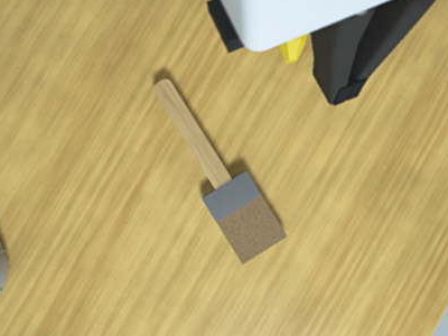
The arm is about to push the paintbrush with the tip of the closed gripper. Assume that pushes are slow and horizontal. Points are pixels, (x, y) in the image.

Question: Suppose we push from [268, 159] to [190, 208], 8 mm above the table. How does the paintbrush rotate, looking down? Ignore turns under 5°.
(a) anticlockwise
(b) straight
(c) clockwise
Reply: c
